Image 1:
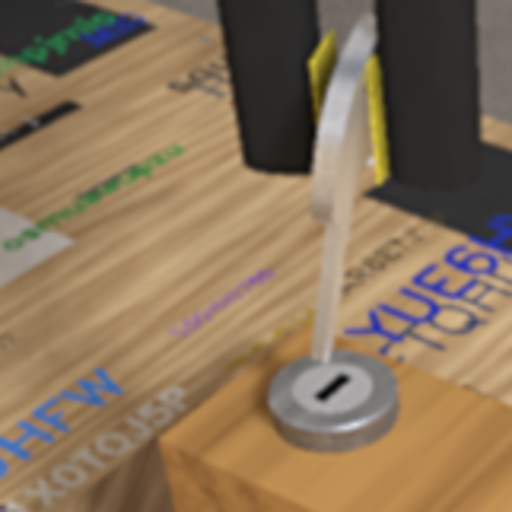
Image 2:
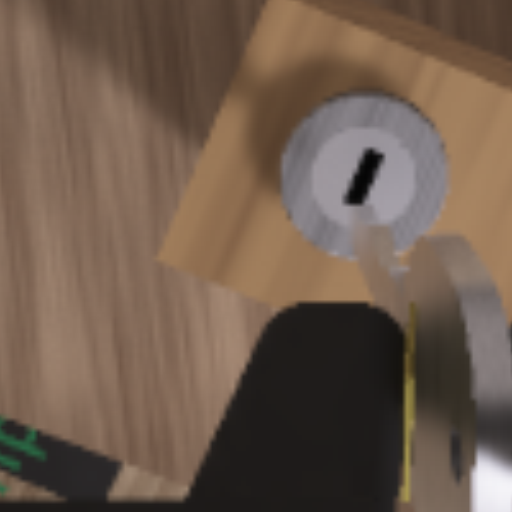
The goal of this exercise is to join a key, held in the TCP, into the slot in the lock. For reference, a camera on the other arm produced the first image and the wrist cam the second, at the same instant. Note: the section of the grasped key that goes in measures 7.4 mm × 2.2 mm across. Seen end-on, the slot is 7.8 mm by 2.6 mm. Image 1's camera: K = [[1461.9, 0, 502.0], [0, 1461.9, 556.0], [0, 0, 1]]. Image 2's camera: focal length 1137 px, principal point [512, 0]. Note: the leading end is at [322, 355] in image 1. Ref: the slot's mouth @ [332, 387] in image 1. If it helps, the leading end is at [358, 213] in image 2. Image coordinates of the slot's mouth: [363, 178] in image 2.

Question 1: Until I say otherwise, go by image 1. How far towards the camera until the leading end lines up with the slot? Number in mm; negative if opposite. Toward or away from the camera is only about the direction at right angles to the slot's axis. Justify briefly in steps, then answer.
Leading end at [322, 355], slot at [332, 387]
Gap along the axis ≈ 8.5 mm
Pushed straight in, it lands at [328, 397]
Its miss has a component of 8.9 px nearer to the camera
Scale that way ≈ 3.68 px/mm
Offset = 8.9 / 3.68 = 2.4 mm
=> -2.4

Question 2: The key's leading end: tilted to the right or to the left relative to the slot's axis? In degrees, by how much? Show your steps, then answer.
Leading end at [322, 355]
50 mm back along its center line: [354, 100]
If it were straight, that would be at [283, 63]
The difference has a component of 64.7 px to the right
At about 7.34 px/mm, that's 64.7 / 7.34 = 8.8 mm
Its rear end leans asin(8.8 / 50) = 10° that way, so its leading end points to the left
=> left, 10°

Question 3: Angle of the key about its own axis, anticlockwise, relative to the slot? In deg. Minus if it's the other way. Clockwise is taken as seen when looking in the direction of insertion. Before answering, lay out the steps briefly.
Across its leading end, its midline runs from [316, 353] to [328, 357]
Matched to the slot, that would run from [317, 352] to [327, 359]
So it's rolled about 22° anticlockwise
=> 22

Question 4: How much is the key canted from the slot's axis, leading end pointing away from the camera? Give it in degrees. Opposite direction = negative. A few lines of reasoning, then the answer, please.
If it were straight, the key would be seen about 54° from end-on
It's seen about 44° from end-on
Its rear end leans 54 - 44 = 10° nearer to the camera, so its leading end points further from the camera
=> 10
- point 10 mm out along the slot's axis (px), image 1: [326, 339]
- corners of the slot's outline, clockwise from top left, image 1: [311, 397], [340, 373], [353, 378], [324, 402]
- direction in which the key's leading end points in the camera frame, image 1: [-0.18, 0.58, 0.79]
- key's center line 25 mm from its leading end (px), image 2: [399, 297]
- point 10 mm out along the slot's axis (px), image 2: [358, 195]
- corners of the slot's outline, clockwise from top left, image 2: [366, 146], [385, 154], [361, 209], [342, 202]
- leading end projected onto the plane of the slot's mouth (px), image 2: [363, 198]
